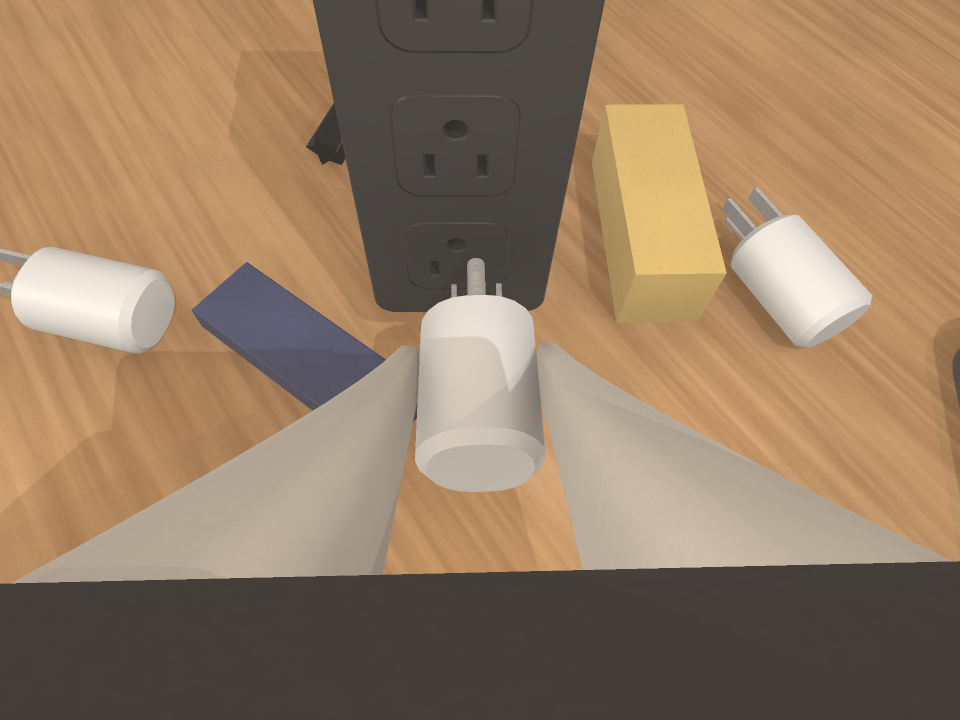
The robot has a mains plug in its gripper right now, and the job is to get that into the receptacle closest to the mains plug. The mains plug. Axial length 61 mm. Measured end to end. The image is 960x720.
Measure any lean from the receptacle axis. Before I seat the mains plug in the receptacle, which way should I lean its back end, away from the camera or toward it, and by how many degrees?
Away from the camera, by 10 degrees.
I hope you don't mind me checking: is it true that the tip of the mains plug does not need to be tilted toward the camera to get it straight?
No
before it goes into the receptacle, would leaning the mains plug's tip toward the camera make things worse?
no
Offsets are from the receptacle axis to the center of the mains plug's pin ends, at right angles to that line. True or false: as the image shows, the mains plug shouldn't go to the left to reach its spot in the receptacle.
False
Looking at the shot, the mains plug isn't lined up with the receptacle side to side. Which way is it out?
Right
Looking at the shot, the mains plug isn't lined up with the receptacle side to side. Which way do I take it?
Left
